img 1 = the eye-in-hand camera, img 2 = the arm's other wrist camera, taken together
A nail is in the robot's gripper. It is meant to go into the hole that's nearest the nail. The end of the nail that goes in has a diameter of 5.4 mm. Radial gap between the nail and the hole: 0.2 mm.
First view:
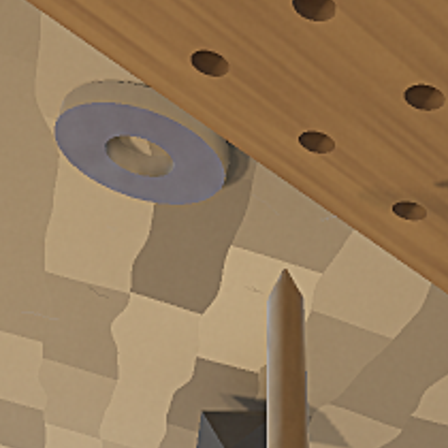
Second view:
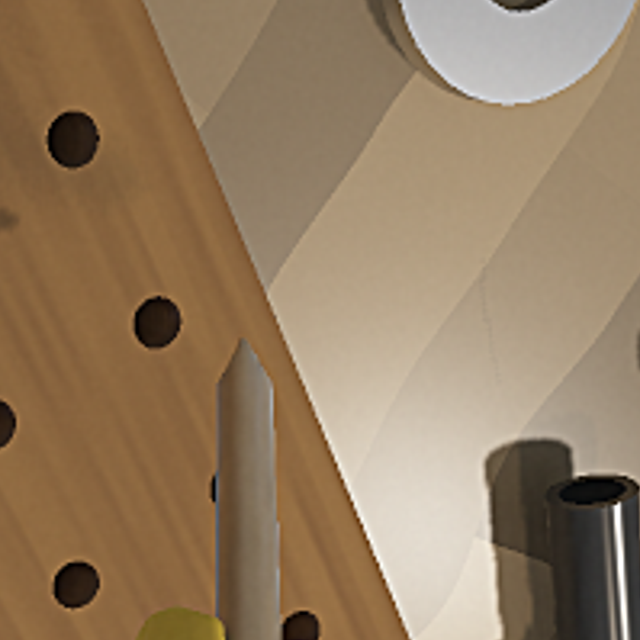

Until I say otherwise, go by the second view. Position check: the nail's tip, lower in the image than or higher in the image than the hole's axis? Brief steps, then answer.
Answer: Tip at (243, 341), hole at (157, 323)
Gap along the axis ≈ 20.7 mm
Pushed straight in, it lands at (162, 307)
Its miss has a component of 16.8 px toward the top of the picture
Scale that way ≈ 9.45 px/mm
Offset = 16.8 / 9.45 = 1.8 mm
Final answer: Higher
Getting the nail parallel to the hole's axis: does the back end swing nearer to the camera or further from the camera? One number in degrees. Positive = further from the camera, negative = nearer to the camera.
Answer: 12
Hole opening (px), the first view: (316, 142)
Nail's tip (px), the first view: (285, 270)
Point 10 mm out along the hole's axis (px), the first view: (301, 201)
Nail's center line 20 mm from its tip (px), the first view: (286, 354)
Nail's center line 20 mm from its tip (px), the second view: (245, 468)
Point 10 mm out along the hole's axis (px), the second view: (194, 339)
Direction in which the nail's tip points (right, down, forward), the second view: [0.04, -0.73, 0.68]
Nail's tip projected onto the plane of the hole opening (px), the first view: (316, 149)
